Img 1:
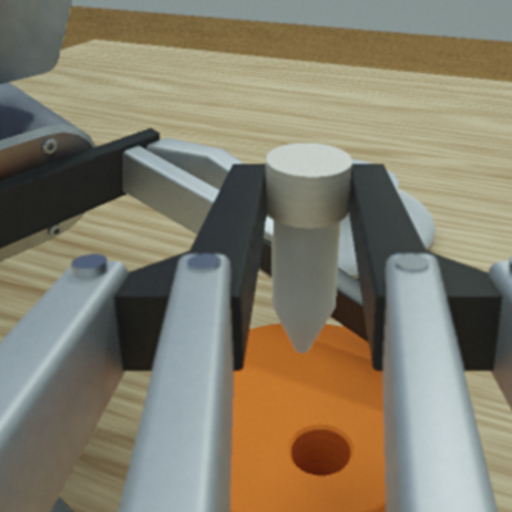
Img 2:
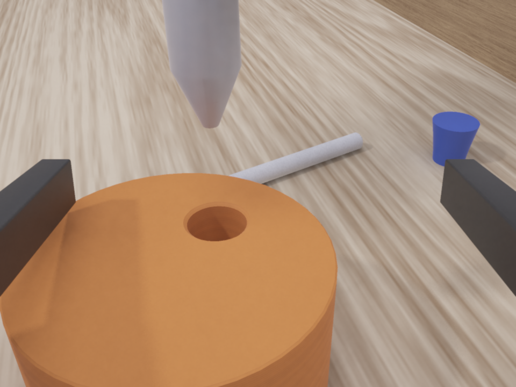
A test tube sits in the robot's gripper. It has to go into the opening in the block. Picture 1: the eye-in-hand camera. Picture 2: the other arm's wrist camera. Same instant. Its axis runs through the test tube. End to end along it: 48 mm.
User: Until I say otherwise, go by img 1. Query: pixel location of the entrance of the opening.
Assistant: (320, 449)

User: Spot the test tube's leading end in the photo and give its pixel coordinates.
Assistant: (301, 348)

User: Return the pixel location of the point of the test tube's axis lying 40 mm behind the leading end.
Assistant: (307, 193)

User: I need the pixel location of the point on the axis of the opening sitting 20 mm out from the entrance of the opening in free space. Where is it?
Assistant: (321, 387)

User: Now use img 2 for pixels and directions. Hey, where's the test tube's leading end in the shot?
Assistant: (210, 124)

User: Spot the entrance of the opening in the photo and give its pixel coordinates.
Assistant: (216, 220)

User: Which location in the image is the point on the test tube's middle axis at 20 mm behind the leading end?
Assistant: (203, 30)

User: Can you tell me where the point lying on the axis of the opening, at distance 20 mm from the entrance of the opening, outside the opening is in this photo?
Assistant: (212, 150)

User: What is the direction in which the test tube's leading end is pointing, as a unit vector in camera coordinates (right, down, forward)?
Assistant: [0.03, 0.85, 0.53]

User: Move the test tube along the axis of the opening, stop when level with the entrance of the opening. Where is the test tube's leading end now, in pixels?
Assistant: (217, 233)

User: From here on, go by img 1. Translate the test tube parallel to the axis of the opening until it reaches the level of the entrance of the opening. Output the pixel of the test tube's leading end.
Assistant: (302, 440)

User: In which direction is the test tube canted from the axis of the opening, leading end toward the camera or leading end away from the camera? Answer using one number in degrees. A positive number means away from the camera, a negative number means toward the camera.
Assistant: 0

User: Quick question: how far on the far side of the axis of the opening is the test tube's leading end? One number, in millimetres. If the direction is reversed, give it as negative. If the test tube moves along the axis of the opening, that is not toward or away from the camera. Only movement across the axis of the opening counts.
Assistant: 2.9

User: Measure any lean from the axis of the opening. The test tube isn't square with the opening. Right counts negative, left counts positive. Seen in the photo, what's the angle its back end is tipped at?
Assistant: -2°
